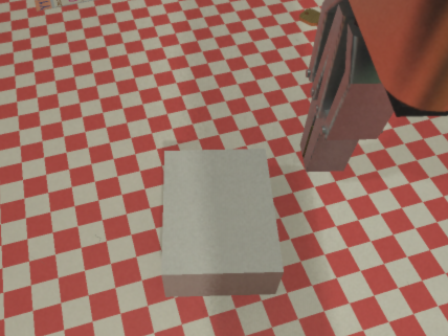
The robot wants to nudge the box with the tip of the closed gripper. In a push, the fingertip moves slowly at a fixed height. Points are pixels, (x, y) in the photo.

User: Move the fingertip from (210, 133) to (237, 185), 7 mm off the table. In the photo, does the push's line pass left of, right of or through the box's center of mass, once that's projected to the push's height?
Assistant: Right of it

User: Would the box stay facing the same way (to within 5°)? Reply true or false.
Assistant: false
